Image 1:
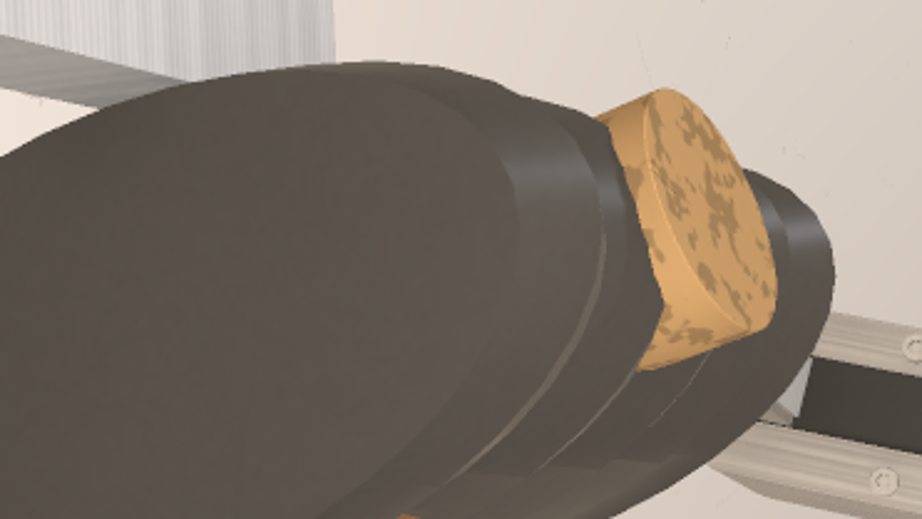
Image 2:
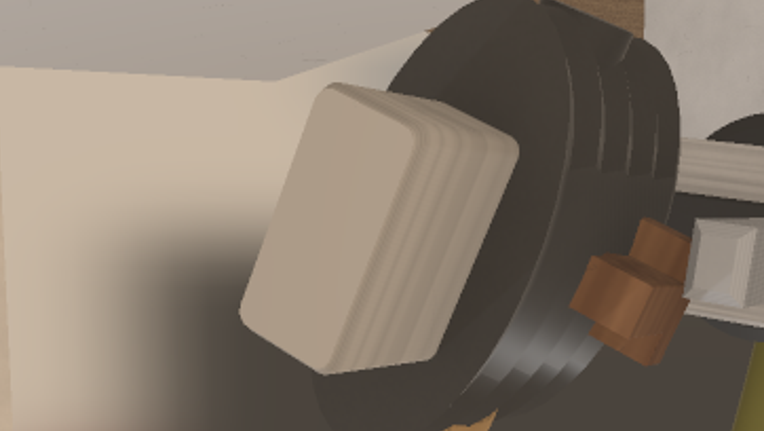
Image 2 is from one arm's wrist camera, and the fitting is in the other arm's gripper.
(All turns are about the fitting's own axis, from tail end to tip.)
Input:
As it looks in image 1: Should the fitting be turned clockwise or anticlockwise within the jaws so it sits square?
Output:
Clockwise
